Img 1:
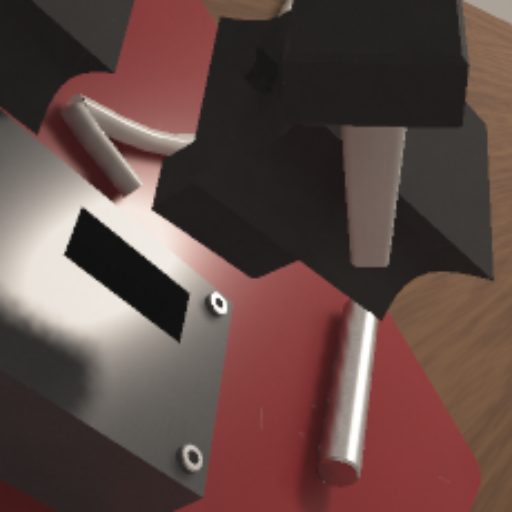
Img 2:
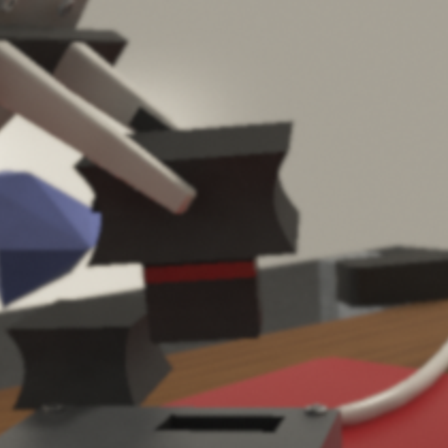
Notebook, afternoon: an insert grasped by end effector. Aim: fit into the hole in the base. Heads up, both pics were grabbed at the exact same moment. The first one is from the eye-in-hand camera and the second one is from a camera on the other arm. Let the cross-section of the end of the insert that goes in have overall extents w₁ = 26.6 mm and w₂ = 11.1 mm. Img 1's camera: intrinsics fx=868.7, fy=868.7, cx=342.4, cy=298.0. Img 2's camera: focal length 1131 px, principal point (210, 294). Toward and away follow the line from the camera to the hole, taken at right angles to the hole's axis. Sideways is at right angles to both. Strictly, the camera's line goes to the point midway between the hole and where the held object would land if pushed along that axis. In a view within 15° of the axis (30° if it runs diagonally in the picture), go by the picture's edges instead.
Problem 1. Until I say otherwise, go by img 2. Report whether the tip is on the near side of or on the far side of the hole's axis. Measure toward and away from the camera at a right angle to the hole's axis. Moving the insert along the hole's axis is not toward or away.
Near side

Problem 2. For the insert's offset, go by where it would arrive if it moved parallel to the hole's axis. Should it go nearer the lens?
No

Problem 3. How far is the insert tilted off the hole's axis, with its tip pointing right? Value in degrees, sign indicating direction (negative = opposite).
+2

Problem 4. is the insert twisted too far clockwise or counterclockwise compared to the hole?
counterclockwise

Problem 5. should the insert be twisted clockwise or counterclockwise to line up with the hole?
clockwise

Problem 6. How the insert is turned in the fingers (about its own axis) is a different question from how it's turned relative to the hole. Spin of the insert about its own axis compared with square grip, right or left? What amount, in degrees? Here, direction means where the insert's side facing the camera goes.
Right, 8 degrees

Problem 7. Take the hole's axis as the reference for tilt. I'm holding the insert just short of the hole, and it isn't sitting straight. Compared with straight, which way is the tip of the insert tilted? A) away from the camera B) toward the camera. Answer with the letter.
A
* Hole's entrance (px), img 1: (131, 275)
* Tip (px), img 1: (207, 223)
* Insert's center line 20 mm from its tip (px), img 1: (286, 183)
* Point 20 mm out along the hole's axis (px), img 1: (202, 230)
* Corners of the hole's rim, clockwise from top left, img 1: (81, 205), (190, 293), (179, 343), (63, 255)
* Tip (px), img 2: (207, 333)
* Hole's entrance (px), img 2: (220, 423)
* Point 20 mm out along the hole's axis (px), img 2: (215, 344)
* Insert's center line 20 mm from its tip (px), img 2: (199, 255)
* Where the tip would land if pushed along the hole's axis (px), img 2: (213, 424)
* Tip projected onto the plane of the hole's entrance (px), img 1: (124, 276)

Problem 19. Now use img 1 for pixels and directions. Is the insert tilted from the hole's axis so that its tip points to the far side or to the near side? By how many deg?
Far side, 8 degrees

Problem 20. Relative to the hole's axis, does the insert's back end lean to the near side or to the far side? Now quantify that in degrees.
Near side, 8 degrees

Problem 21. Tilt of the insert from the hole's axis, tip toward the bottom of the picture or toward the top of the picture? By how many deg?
Up, 5 degrees

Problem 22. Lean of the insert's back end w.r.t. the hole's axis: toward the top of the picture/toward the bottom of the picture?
Down
